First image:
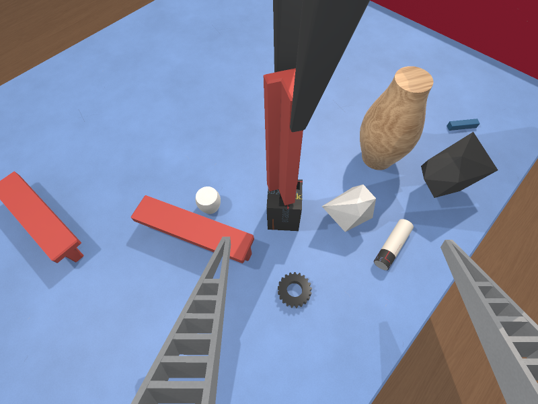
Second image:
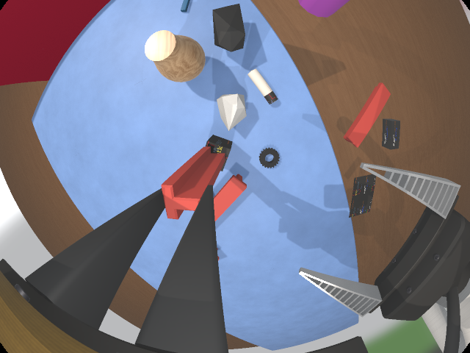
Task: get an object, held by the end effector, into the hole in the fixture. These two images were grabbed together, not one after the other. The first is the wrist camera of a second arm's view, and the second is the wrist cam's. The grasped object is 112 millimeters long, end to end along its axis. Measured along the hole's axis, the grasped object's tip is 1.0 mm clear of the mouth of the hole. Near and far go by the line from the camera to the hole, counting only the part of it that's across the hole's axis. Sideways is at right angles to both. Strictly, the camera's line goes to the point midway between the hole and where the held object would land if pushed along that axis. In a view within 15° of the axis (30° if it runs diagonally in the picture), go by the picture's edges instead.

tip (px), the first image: (285, 192)
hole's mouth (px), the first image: (284, 193)
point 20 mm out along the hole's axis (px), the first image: (285, 180)
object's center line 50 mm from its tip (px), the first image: (287, 155)
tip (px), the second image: (214, 156)
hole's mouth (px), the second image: (214, 156)
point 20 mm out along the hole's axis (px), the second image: (212, 161)
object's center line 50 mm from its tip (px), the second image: (204, 170)
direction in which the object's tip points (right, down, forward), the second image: [0.09, -0.37, 0.93]
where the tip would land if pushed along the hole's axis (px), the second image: (214, 156)
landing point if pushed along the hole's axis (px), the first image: (285, 193)
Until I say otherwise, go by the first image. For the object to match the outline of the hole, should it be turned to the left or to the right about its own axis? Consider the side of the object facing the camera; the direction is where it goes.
left
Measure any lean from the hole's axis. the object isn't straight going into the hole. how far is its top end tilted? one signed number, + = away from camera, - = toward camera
+3°
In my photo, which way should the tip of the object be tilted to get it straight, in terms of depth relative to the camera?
Away from the camera
